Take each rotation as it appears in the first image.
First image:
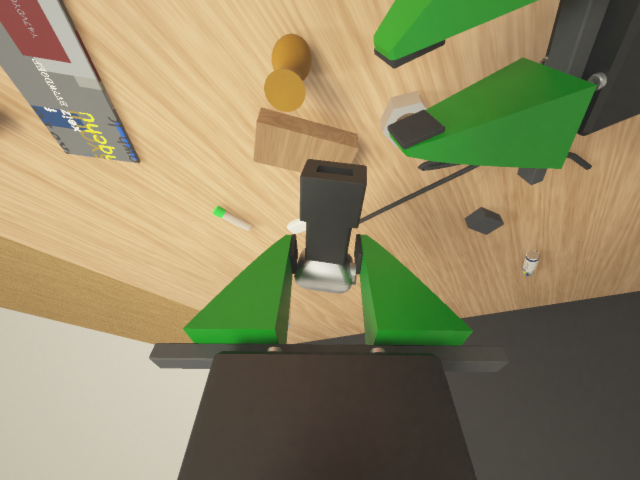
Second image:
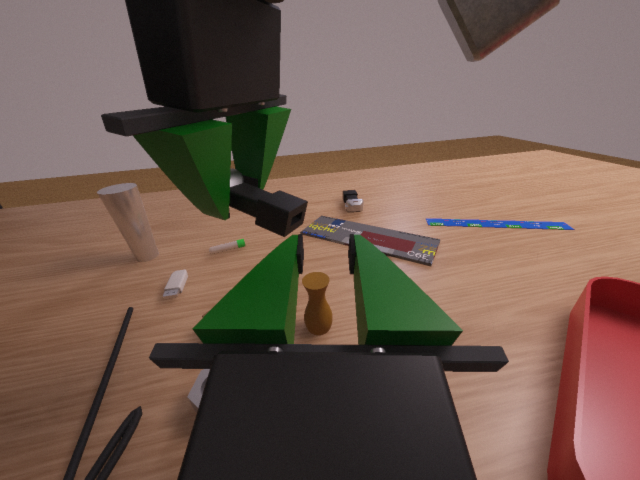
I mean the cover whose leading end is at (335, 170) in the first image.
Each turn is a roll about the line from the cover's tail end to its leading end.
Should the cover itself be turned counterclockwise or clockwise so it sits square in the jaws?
Counterclockwise

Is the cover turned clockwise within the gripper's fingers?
Yes
